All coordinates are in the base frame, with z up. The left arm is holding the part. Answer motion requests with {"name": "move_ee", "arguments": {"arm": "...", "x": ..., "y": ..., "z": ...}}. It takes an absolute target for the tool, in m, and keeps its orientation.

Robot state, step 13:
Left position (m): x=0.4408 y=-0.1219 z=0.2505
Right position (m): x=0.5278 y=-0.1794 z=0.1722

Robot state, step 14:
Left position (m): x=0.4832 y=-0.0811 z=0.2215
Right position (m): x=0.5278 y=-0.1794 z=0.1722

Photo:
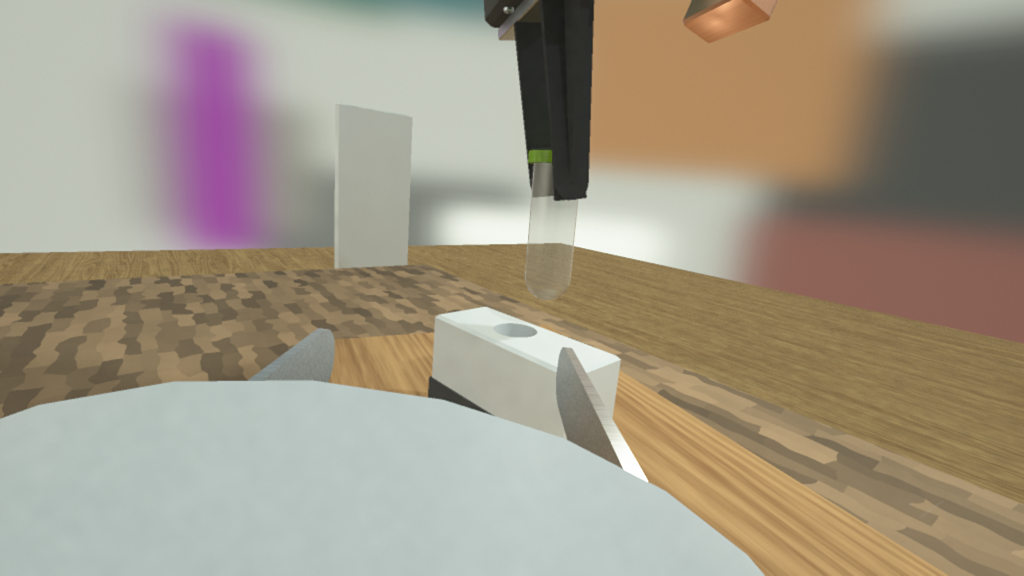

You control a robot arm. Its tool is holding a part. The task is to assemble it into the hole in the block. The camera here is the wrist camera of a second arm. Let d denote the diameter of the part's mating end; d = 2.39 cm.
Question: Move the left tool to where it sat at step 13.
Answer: {"name": "move_ee", "arguments": {"arm": "left", "x": 0.4408, "y": -0.1219, "z": 0.2505}}
